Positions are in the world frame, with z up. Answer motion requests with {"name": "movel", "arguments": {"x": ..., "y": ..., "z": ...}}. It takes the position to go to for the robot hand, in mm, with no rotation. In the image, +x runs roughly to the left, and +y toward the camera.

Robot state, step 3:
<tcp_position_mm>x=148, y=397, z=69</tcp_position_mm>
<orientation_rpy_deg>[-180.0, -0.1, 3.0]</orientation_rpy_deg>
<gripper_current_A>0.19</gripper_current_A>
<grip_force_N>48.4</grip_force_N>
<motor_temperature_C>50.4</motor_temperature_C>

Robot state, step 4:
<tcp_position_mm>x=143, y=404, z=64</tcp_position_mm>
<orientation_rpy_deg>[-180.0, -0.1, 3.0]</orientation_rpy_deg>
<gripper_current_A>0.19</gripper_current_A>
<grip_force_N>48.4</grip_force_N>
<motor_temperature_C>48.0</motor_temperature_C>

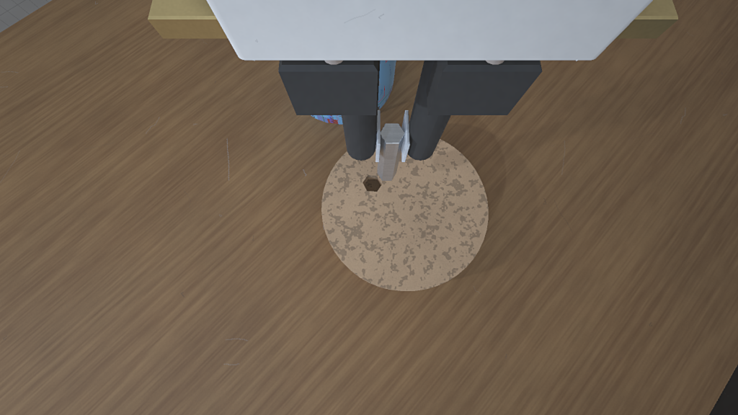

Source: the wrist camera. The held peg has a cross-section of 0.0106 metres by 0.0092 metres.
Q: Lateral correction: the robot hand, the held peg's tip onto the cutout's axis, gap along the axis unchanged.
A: {"name": "movel", "arguments": {"x": 151, "y": 405, "z": 64}}
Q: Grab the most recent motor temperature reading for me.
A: 48.0 C
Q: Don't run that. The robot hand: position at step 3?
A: x=148, y=397, z=69
